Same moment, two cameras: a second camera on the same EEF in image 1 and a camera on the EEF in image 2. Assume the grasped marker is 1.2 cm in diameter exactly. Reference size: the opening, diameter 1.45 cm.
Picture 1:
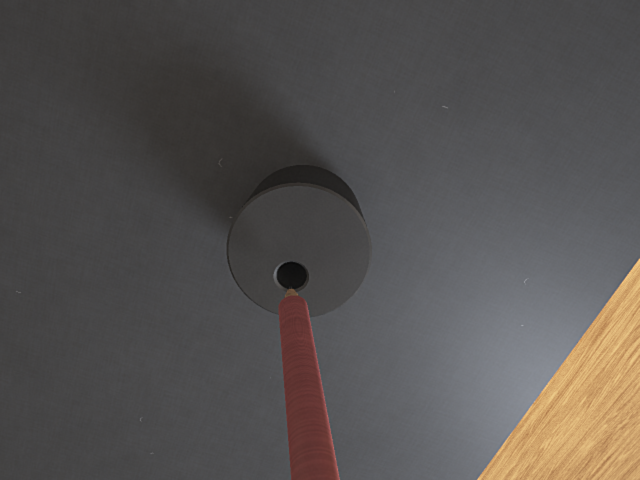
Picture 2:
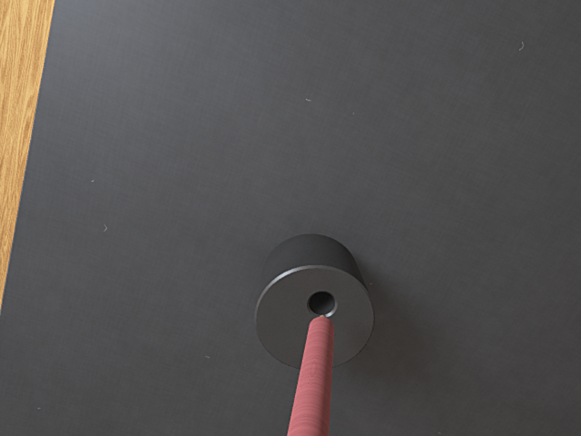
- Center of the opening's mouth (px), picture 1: (291, 276)
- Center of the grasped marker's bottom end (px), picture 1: (290, 287)
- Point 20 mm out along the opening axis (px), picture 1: (287, 297)
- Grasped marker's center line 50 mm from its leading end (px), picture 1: (301, 372)
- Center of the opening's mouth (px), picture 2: (322, 304)
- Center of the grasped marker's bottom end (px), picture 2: (323, 315)
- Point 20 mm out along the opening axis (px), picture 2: (325, 326)
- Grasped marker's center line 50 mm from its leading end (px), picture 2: (316, 372)
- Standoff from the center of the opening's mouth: 10.7 mm
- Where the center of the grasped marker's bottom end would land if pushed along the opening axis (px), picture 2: (321, 304)
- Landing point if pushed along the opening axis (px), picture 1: (292, 277)

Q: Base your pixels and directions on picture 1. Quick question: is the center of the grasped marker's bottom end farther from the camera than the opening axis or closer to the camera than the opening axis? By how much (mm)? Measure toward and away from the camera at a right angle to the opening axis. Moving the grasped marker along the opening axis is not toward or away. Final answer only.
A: Farther, 0.1 mm

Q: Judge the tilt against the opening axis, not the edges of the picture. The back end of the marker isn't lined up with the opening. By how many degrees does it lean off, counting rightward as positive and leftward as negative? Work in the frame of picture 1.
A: +9°

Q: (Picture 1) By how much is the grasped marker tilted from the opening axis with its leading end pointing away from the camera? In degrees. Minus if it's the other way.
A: -6
